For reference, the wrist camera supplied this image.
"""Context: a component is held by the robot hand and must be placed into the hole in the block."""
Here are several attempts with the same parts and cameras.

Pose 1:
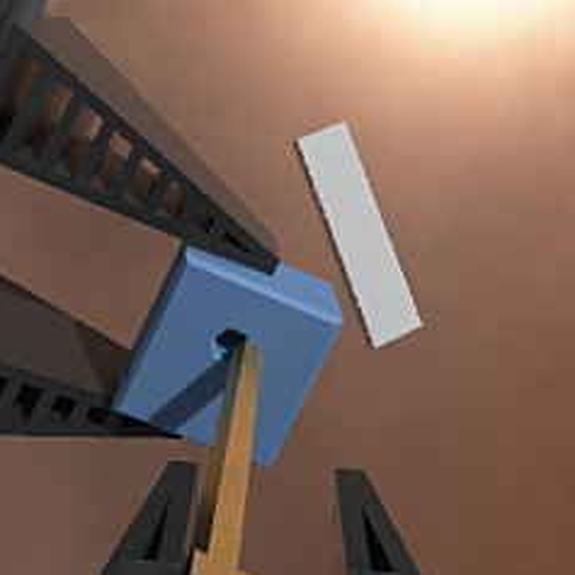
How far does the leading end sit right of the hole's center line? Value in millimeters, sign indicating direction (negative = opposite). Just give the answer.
+3.5
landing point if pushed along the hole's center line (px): (248, 352)

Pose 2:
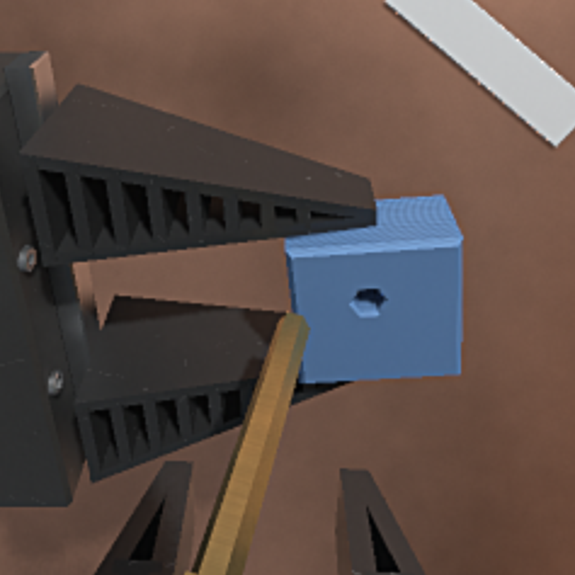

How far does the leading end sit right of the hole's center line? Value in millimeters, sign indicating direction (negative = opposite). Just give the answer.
-15.3
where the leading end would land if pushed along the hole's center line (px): (294, 299)

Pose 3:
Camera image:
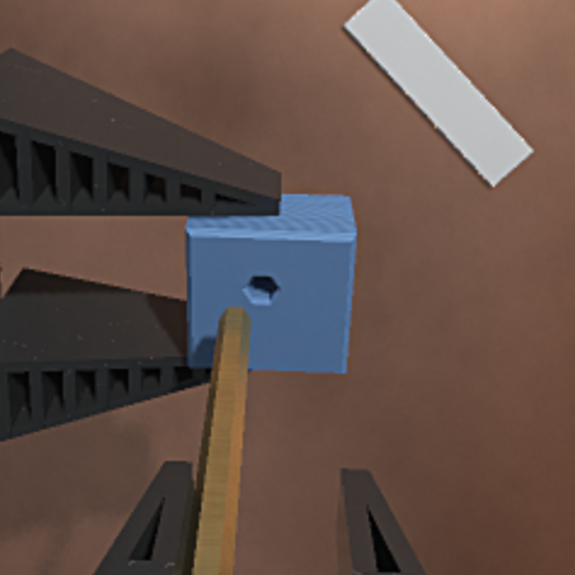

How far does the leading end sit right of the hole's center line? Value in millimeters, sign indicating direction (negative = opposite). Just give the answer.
-4.9
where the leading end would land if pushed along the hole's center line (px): (238, 289)

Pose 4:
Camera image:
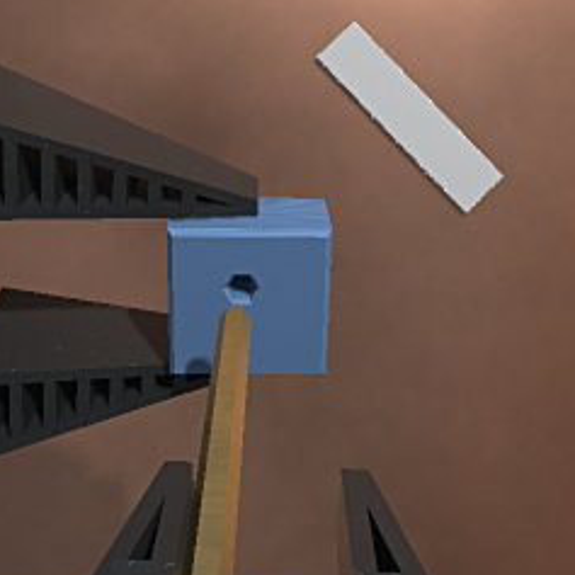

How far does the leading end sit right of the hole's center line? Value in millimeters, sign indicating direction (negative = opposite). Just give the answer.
-1.0
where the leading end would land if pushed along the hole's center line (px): (237, 284)

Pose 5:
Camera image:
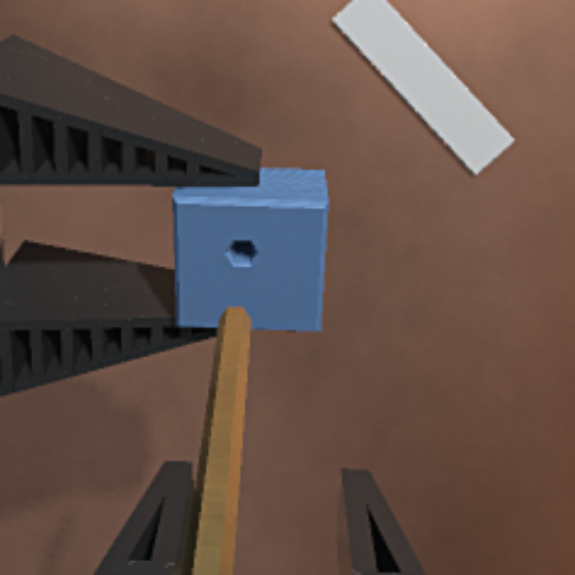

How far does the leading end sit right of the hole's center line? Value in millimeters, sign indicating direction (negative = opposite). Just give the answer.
0.0
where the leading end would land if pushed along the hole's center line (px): (242, 253)

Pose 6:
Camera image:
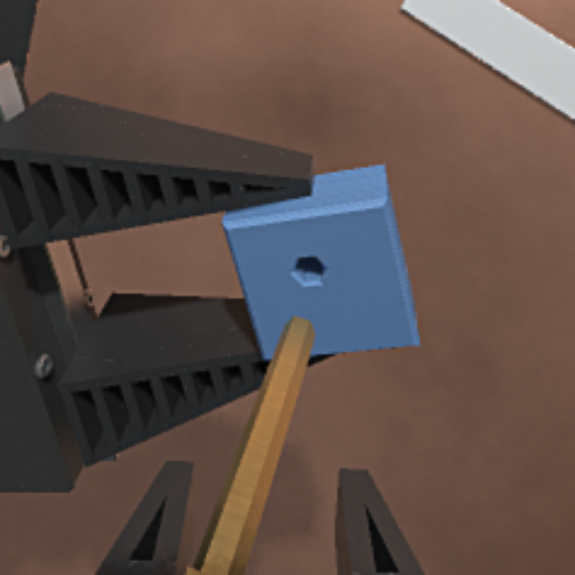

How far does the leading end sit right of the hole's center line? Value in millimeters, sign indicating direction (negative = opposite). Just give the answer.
-0.4
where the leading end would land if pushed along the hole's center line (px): (305, 291)

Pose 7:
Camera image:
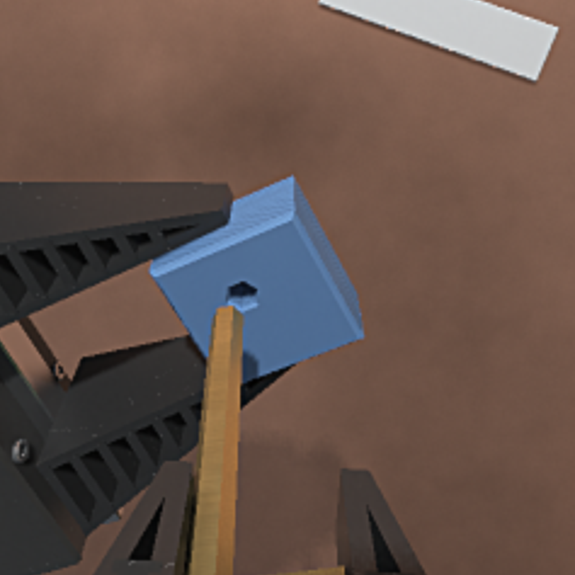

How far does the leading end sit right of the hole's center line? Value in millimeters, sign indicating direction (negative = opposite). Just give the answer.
-2.6
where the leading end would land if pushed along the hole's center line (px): (232, 279)

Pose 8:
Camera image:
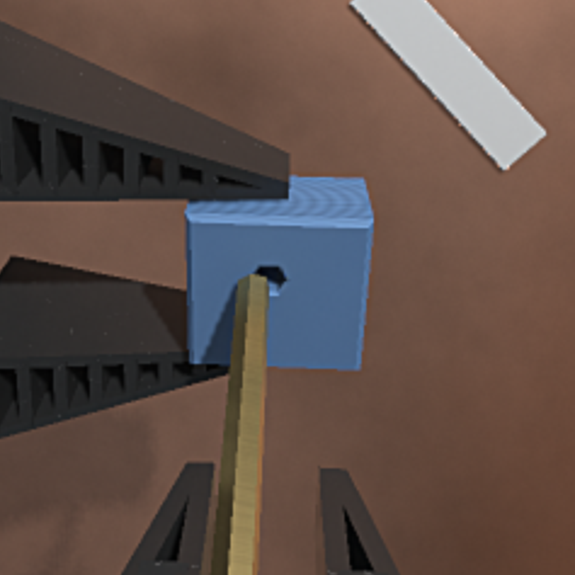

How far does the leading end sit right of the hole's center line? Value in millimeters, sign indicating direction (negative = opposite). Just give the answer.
-2.9
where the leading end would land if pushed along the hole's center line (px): (254, 279)
